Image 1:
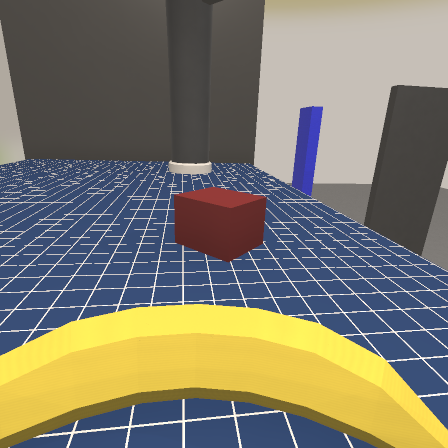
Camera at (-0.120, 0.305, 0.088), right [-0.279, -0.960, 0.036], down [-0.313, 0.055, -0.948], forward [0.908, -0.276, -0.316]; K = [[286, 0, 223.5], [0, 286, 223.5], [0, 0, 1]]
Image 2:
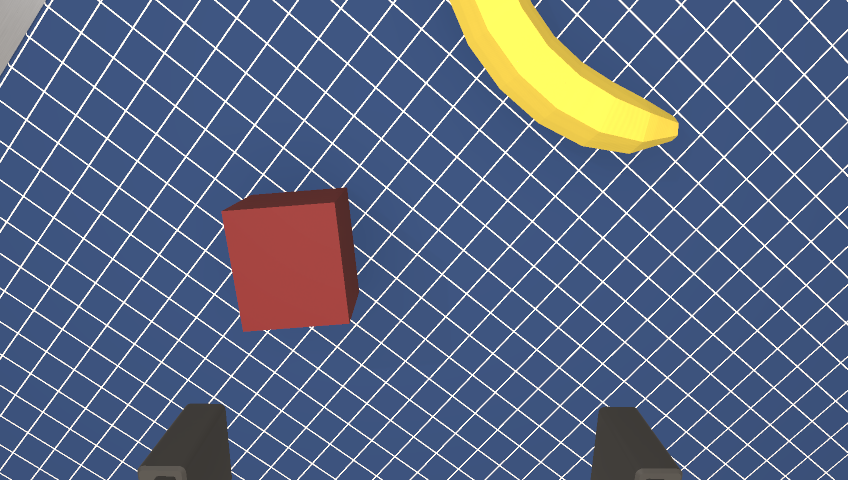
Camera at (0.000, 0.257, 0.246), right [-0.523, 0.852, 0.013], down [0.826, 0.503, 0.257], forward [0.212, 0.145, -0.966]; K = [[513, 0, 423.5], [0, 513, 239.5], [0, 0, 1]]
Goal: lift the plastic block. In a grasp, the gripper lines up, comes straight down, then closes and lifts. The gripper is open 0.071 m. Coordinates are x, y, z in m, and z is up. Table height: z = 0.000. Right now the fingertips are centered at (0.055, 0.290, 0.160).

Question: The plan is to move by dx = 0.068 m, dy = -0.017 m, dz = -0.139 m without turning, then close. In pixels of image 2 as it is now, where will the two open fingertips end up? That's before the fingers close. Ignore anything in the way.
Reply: (236, 346) and (385, 347)

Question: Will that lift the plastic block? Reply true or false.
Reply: false

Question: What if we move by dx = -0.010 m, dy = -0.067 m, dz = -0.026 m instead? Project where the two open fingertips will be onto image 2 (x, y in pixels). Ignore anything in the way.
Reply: (14, 198) and (337, 202)

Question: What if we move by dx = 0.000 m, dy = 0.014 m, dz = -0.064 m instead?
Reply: (341, 334) and (563, 336)

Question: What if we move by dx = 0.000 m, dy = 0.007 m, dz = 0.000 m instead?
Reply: (263, 458) and (622, 461)

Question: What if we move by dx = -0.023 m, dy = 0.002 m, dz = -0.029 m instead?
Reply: (322, 296) and (616, 299)

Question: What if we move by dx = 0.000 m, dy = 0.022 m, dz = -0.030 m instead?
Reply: (347, 405) and (621, 407)

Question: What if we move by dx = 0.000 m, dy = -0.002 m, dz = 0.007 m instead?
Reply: (204, 462) and (597, 464)
